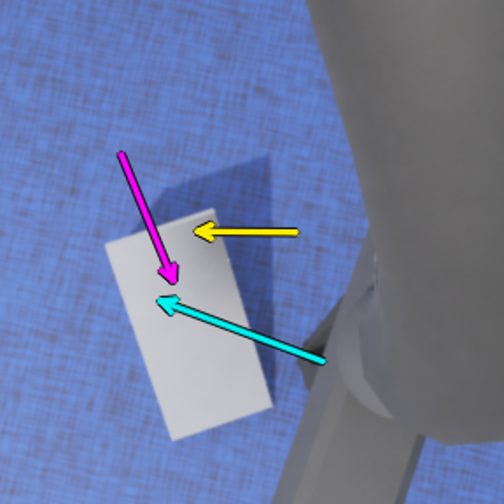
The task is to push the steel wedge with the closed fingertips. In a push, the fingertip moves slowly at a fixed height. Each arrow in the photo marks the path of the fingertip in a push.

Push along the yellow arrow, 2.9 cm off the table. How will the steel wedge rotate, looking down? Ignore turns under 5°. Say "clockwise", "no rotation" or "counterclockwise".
counterclockwise
